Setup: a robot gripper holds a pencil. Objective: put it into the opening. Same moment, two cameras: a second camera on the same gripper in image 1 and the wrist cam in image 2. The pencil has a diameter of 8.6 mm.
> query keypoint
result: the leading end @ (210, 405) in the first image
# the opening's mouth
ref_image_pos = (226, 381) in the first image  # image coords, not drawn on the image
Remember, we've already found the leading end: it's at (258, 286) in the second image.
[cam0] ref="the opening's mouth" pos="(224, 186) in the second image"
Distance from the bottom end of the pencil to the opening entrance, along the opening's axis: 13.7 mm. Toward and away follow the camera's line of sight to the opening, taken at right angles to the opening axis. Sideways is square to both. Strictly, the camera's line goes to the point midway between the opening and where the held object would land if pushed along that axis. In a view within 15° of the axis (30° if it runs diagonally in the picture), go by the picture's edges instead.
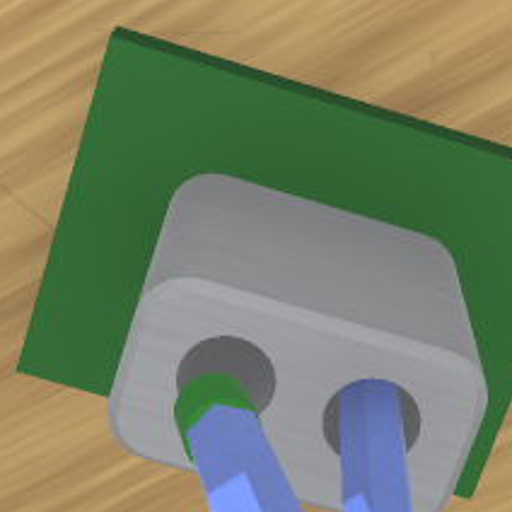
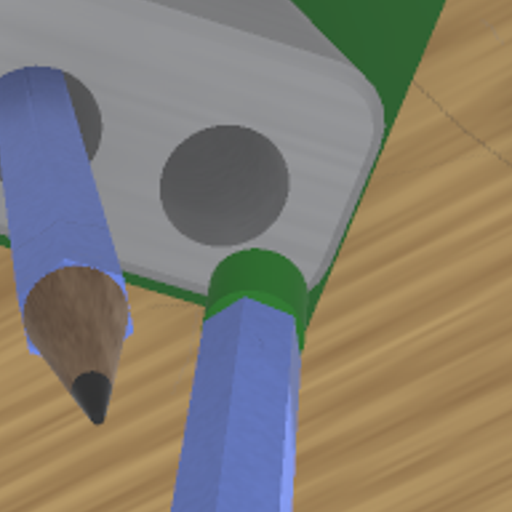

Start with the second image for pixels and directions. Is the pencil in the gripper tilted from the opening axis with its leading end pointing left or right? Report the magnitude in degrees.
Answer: right, 16°
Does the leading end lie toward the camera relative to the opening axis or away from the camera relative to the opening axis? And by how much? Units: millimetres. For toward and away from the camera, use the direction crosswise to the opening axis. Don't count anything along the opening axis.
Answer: away, 4 mm
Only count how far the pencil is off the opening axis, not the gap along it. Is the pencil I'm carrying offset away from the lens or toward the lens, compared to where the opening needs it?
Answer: It's offset away from the lens.
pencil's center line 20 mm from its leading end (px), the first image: (243, 484)
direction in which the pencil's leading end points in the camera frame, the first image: [-0.25, -0.17, 0.95]
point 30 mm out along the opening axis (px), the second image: (294, 318)
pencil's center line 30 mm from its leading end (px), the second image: (234, 491)
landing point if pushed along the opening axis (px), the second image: (230, 229)
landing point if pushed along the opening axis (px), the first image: (219, 349)
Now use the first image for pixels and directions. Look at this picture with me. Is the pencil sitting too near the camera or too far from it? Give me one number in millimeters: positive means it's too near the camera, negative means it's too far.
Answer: +4 mm
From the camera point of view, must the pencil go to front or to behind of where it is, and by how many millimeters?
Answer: To behind, 4 mm
